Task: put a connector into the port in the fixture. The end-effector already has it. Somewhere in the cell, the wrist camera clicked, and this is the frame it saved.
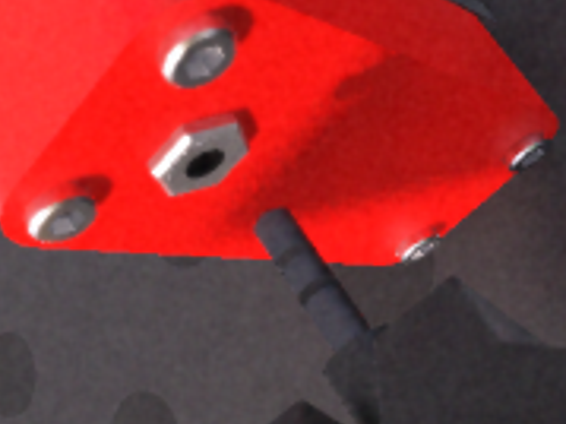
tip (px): (268, 216)
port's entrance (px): (204, 163)
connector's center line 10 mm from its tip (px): (332, 310)
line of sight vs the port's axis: 60°
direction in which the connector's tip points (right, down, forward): [-0.49, -0.76, 0.43]
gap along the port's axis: 7.1 mm
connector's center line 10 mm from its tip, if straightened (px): (327, 314)
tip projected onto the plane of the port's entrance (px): (230, 153)
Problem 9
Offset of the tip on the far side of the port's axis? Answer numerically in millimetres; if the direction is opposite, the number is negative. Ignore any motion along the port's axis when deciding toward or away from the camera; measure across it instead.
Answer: 0.7
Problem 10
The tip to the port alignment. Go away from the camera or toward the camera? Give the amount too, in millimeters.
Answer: 0.7 mm toward
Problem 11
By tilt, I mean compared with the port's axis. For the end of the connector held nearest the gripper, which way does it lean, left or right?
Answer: right
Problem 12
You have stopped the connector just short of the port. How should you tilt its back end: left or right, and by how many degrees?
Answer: Left, 3°
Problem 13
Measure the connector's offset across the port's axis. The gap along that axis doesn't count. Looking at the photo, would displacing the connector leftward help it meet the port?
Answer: Yes
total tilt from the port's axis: 3°
